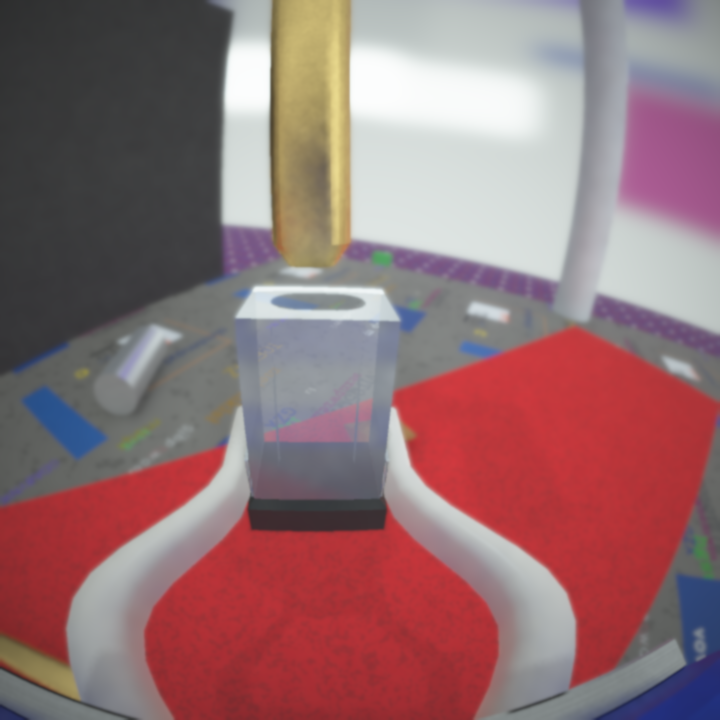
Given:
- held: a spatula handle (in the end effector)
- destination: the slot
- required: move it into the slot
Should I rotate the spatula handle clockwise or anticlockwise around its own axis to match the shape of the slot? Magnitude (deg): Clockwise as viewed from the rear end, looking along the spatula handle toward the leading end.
Anticlockwise, 11.2 degrees
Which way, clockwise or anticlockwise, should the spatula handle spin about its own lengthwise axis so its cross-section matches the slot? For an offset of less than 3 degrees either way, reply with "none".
Anticlockwise
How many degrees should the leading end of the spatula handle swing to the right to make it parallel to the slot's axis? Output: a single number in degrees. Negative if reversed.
-3.4
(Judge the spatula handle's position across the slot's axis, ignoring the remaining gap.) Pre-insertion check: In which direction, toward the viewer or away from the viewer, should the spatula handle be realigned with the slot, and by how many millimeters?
Toward the viewer, 3.6 mm
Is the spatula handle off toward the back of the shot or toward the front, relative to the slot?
Toward the back
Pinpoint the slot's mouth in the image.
(318, 301)
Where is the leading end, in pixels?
(312, 265)
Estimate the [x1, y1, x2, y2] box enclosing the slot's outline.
[270, 292, 365, 310]
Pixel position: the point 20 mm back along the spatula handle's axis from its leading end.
(309, 148)
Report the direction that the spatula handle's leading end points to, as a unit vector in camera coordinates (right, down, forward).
[0.00, 0.91, 0.42]
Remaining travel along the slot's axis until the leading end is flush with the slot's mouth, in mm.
5.4 mm
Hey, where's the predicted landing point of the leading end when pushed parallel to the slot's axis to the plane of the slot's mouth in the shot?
(311, 295)
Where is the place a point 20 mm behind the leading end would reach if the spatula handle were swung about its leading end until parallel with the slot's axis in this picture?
(317, 148)
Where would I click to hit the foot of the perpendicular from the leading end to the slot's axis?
(319, 269)
